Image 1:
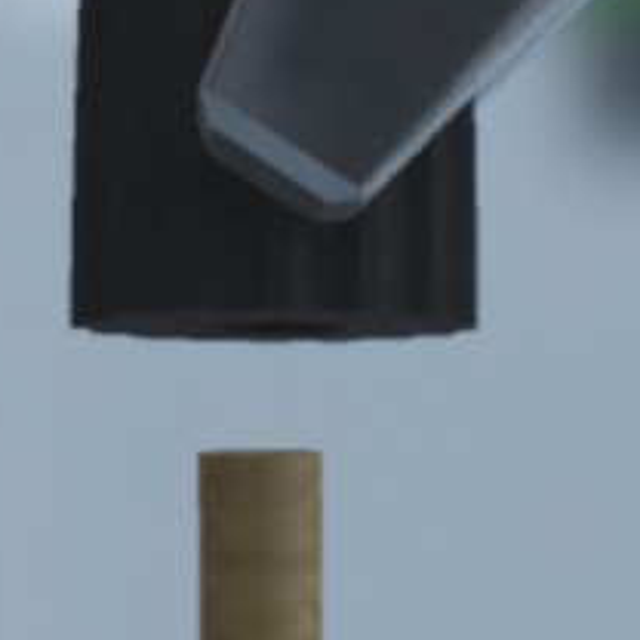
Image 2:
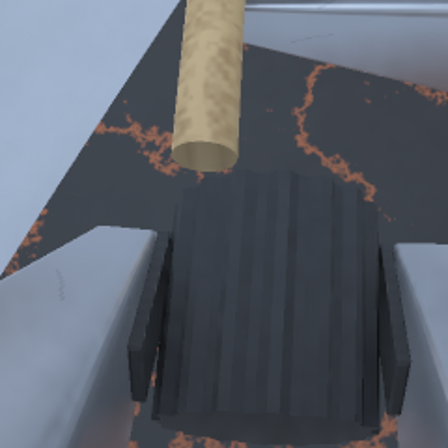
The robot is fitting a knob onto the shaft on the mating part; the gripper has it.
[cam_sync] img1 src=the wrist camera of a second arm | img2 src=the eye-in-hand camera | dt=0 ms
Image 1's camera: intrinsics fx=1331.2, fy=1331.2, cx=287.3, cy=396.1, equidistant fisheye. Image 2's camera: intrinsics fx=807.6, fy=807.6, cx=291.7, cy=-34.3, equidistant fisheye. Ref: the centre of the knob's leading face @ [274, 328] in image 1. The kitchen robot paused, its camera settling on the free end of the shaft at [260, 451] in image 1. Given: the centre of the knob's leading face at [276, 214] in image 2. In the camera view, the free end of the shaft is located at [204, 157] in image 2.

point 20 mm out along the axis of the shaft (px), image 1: [259, 124]
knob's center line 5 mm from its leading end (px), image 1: [274, 237]
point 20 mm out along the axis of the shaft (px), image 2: [193, 325]
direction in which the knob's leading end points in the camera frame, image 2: [0.04, -0.75, 0.66]
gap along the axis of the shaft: 0.0071 m
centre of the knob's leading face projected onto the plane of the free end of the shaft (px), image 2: [277, 158]
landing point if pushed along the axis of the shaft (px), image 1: [274, 458]
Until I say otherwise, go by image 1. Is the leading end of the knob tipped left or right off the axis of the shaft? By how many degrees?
0°
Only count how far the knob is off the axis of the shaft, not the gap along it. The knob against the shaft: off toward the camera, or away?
toward the camera
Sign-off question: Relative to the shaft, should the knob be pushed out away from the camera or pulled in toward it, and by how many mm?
Out away from the camera, 8.4 mm
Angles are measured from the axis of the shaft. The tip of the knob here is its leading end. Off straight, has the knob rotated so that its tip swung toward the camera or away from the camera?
Toward the camera
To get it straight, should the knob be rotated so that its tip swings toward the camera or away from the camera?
Away from the camera
